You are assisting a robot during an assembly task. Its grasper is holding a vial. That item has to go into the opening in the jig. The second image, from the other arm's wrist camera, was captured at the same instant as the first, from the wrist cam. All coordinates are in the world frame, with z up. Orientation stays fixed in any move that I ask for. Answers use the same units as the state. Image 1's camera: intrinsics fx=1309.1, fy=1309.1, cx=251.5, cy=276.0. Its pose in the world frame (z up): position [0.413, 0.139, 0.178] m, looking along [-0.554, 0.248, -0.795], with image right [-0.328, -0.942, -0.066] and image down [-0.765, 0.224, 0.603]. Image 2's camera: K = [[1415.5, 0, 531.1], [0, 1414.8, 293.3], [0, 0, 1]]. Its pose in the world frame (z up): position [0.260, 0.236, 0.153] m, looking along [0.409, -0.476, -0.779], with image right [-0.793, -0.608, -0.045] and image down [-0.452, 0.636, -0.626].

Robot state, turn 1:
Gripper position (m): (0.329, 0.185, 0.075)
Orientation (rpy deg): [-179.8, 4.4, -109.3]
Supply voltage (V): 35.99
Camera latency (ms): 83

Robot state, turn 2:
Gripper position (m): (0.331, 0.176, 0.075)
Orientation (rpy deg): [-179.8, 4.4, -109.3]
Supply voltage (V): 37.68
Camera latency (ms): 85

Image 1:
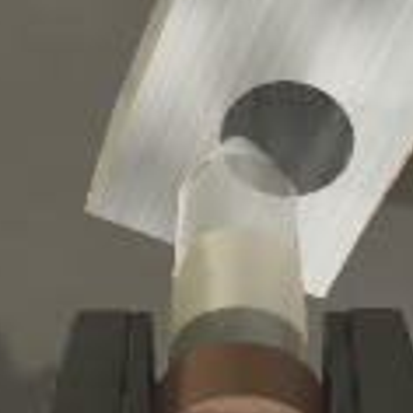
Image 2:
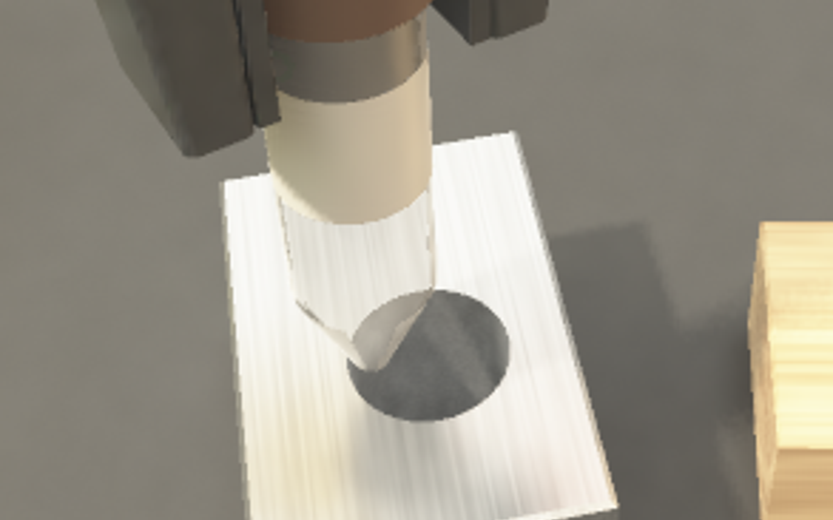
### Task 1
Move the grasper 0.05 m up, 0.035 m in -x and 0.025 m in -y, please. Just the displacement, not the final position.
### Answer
(-0.035, -0.025, 0.050)
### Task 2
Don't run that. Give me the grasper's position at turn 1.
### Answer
(0.329, 0.185, 0.075)
